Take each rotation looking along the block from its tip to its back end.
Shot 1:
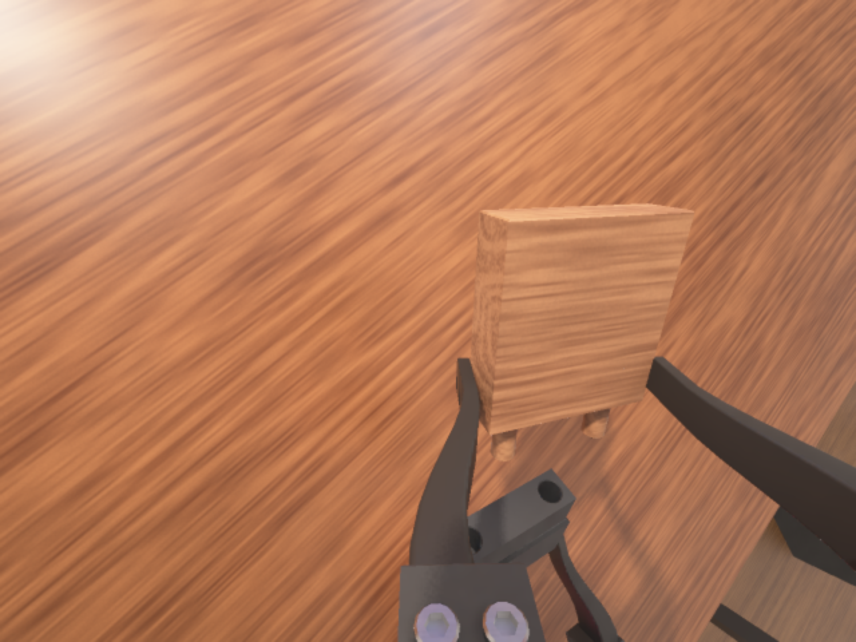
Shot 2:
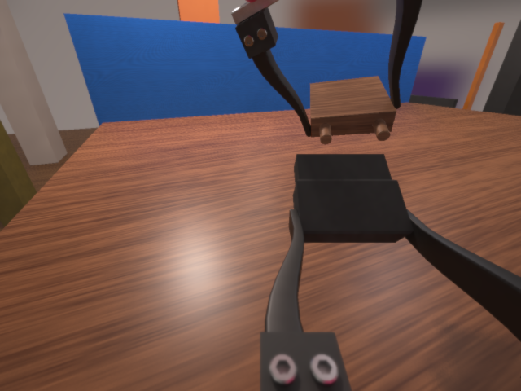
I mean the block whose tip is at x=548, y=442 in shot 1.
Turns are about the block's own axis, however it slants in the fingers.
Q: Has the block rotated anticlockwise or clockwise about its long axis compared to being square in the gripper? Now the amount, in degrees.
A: clockwise, 16°
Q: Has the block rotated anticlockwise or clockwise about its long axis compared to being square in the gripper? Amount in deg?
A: clockwise, 16°
